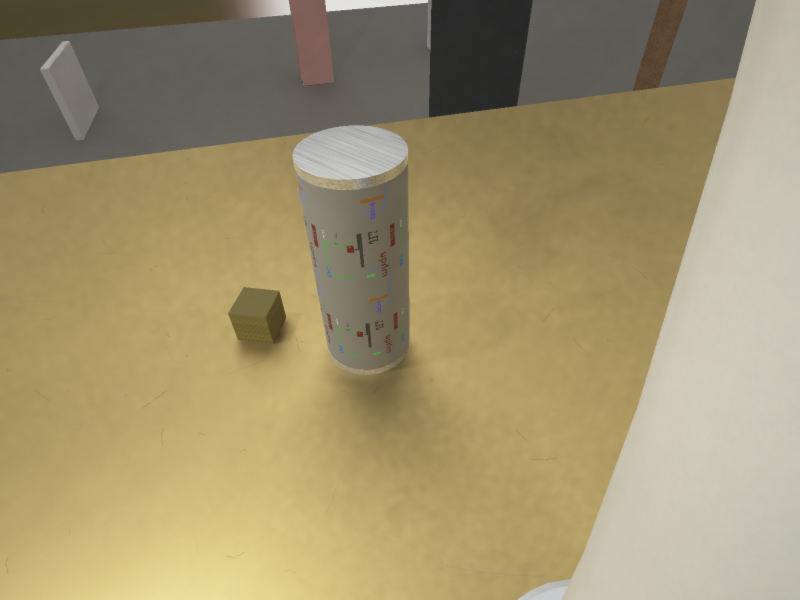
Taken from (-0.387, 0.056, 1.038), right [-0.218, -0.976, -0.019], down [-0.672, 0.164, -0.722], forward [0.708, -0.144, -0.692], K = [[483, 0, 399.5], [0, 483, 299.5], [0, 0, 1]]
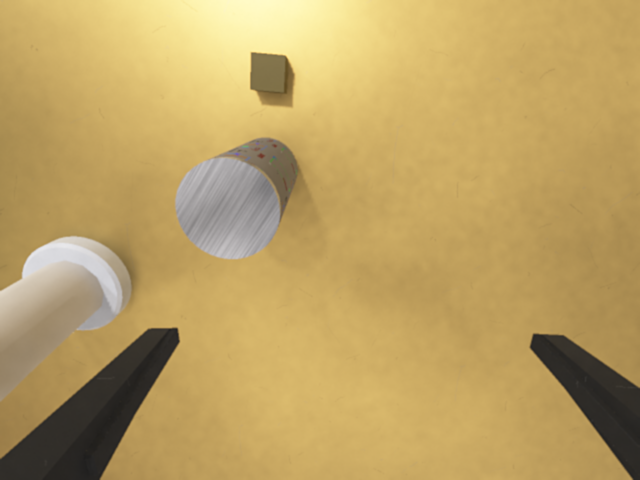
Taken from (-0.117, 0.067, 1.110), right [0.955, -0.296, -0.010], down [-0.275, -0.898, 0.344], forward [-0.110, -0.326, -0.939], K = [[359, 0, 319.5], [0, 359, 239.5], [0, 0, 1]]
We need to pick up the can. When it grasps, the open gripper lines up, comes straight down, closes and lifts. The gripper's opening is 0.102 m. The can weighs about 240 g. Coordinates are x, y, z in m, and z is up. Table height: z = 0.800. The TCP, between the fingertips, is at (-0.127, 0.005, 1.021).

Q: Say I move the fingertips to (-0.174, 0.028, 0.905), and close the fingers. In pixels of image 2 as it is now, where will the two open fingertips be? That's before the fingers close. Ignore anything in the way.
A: (163, 205) and (336, 208)

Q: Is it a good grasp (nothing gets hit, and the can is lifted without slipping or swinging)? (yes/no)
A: yes

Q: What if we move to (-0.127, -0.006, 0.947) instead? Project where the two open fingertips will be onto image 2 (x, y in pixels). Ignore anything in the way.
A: (245, 264) and (451, 267)

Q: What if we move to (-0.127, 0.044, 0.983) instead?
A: (173, 182) and (460, 186)

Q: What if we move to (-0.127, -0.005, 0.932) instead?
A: (250, 250) and (441, 253)

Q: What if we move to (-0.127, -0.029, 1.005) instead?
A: (235, 383) and (516, 388)

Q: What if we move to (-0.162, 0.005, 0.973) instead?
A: (145, 288) and (383, 292)

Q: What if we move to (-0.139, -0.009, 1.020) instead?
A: (163, 380) and (492, 385)
